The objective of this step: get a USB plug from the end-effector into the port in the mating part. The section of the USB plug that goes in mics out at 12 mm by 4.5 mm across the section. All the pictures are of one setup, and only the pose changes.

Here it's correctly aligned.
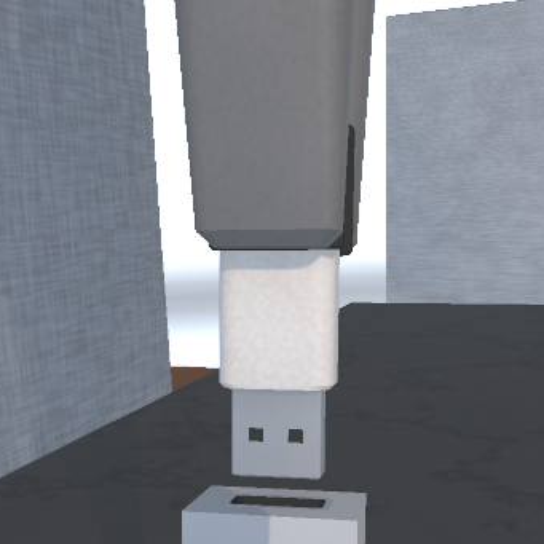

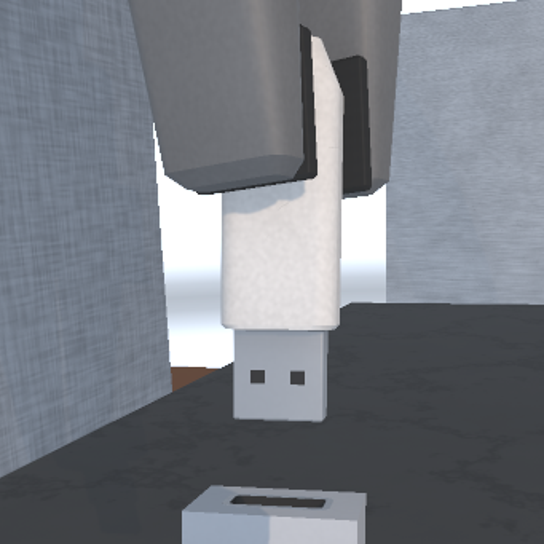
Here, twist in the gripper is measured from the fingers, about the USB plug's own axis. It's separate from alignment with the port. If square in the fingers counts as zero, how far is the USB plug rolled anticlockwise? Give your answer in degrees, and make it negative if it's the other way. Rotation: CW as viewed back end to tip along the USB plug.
22
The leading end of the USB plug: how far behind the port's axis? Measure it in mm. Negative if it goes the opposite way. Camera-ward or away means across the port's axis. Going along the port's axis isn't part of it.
0.0
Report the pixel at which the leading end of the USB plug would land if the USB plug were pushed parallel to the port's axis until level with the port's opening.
(279, 501)
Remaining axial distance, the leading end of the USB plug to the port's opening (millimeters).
11.5 mm

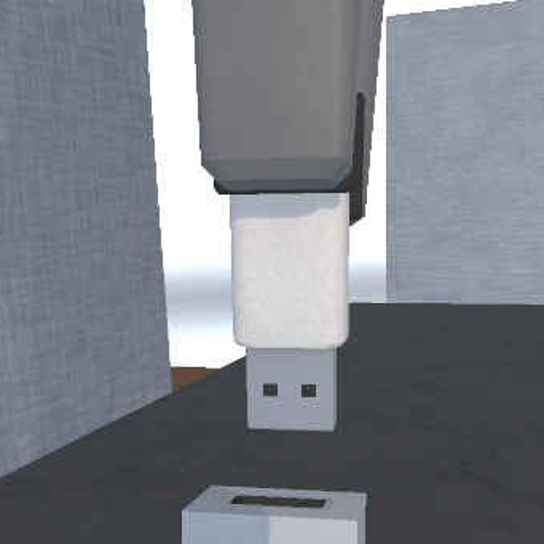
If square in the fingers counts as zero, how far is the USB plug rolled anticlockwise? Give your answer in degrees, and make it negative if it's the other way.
0
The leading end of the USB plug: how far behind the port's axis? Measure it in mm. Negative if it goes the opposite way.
4.9
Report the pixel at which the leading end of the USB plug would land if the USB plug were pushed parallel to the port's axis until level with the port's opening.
(291, 493)
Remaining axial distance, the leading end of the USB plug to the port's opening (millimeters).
9.7 mm

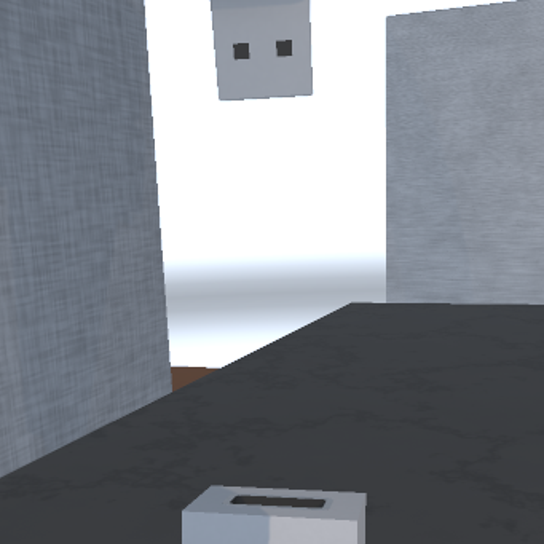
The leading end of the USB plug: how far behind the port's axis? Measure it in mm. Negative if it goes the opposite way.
0.4
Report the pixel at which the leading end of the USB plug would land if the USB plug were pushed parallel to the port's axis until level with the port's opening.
(264, 500)
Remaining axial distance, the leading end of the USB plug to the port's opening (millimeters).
53.1 mm

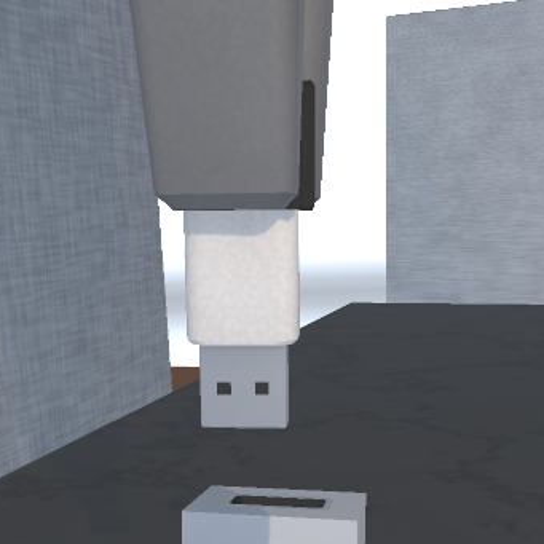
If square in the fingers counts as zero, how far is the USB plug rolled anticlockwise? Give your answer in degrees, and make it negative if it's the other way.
6
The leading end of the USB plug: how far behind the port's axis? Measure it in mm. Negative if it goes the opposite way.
6.1
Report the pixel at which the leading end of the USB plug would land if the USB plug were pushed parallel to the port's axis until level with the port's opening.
(245, 491)
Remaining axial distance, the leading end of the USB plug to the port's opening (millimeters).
9.7 mm

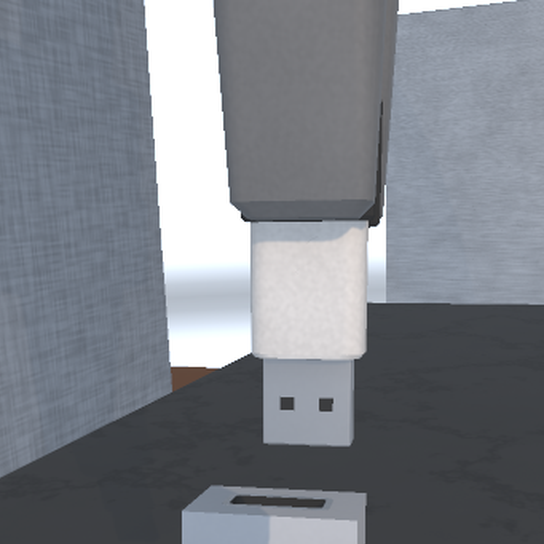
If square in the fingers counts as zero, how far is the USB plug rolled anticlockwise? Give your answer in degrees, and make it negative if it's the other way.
0
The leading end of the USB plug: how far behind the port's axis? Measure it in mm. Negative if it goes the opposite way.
3.1
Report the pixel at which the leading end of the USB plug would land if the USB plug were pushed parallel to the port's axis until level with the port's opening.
(307, 496)
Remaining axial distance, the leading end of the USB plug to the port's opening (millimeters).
7.7 mm

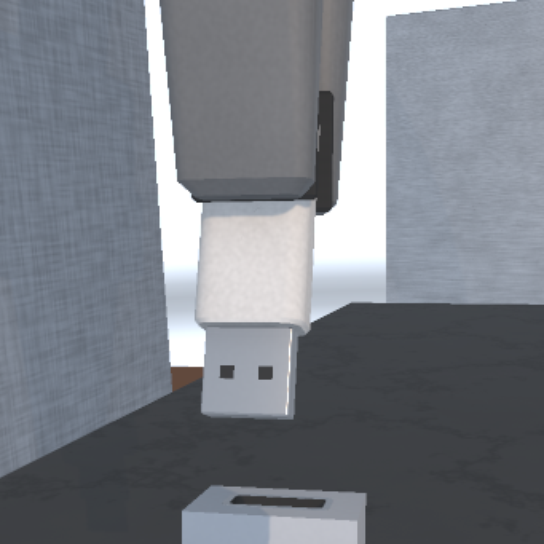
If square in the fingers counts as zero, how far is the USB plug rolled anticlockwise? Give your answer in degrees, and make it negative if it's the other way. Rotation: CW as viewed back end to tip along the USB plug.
0
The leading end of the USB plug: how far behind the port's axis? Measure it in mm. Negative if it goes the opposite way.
0.8
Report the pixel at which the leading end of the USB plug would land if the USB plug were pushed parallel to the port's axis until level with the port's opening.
(247, 500)
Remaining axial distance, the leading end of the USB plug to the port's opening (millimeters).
11.5 mm

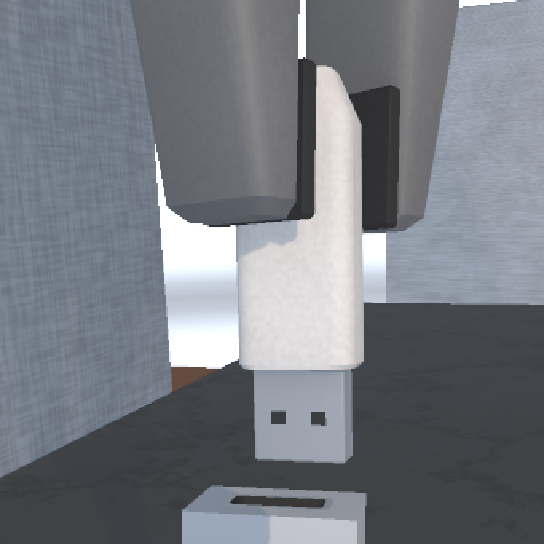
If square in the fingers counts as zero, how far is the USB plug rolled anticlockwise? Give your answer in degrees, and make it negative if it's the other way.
27
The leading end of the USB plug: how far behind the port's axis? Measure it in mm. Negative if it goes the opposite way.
-3.6
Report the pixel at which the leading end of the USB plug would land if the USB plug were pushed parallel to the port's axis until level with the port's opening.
(303, 508)
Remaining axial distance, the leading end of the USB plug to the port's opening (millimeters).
6.7 mm
